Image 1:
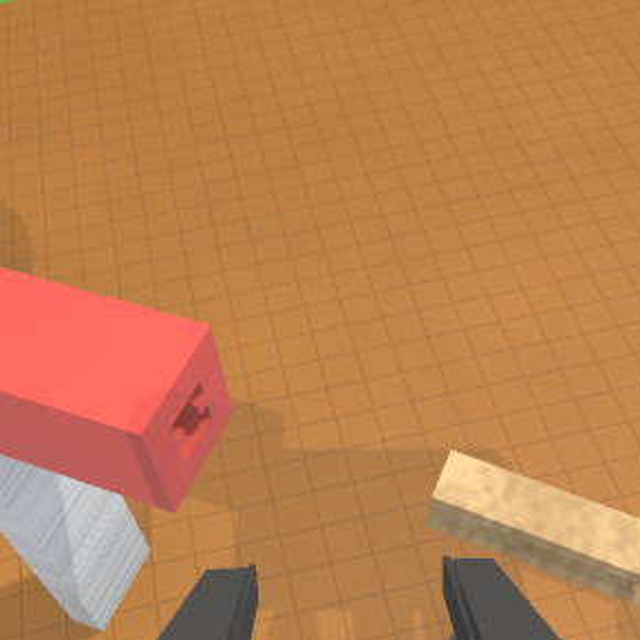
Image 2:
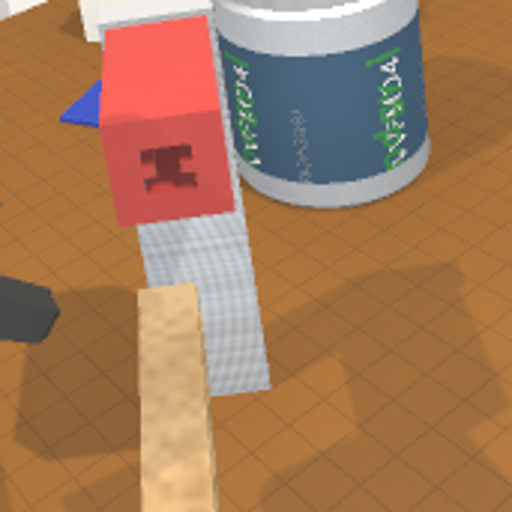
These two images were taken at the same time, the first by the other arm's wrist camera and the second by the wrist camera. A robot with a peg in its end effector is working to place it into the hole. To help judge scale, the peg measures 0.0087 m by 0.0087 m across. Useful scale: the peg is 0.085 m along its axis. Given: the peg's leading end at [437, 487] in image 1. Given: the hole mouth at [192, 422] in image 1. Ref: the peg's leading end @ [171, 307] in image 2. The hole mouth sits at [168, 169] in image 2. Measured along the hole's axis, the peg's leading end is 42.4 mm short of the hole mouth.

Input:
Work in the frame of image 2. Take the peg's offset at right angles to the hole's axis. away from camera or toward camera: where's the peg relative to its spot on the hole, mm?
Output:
toward camera, 3.0 mm
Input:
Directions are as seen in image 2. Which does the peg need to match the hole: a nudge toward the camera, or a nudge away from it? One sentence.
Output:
It needs a nudge away from the camera.
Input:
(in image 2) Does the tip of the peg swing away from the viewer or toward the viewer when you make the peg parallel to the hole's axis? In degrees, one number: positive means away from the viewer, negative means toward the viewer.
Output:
6.4
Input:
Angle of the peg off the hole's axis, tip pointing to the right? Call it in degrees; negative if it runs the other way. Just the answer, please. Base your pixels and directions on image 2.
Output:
-0.5
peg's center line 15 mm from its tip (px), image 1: [532, 523]
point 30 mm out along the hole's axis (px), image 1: [361, 474]
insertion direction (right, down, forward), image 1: [-0.93, -0.29, 0.23]
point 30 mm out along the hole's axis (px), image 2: [172, 270]
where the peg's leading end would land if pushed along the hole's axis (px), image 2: [165, 156]
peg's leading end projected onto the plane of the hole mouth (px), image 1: [188, 411]
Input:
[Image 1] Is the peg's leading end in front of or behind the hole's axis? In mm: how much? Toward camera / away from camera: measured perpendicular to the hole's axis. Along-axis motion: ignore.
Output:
2.7 mm in front
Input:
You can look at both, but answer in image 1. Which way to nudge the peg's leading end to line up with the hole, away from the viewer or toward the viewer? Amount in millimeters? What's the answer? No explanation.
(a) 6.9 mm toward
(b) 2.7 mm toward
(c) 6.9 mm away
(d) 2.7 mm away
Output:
d
